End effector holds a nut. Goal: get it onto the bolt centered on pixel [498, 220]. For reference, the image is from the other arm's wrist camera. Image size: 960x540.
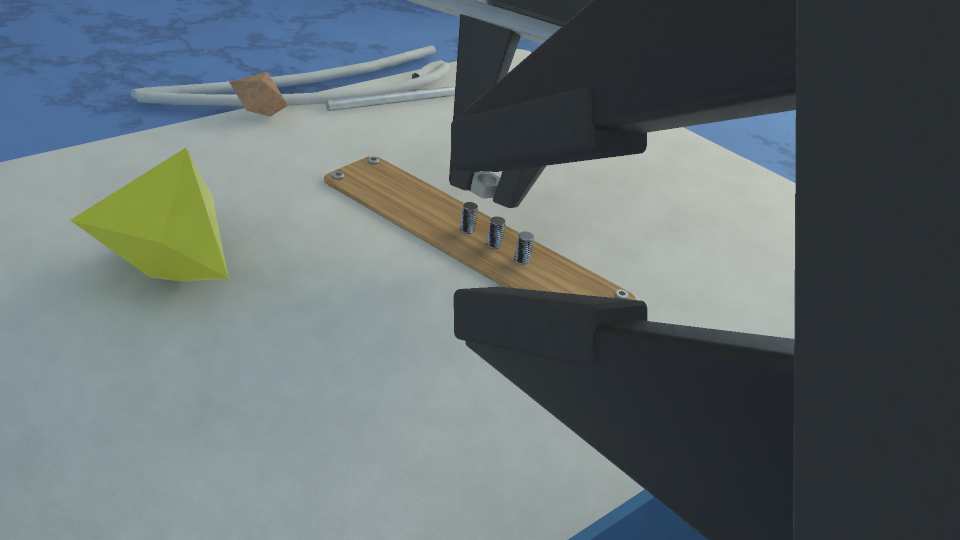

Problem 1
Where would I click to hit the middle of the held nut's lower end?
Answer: [484, 191]
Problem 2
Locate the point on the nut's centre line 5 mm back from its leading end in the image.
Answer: [487, 179]
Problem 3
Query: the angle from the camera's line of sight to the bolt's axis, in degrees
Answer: 58
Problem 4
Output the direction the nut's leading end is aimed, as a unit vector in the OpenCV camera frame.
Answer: [-0.16, 0.79, 0.60]
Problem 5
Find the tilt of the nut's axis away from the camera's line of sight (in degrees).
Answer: 59
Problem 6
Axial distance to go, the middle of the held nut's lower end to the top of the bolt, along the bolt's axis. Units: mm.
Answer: 14.1 mm
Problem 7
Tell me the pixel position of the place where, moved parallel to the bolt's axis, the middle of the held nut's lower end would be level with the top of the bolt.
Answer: [479, 224]
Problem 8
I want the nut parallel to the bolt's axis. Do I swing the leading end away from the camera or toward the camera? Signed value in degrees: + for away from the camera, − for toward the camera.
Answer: -1
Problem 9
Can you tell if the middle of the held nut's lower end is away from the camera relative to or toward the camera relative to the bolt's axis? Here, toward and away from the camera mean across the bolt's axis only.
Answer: toward
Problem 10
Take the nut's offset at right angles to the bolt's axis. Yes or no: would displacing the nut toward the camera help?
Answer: No
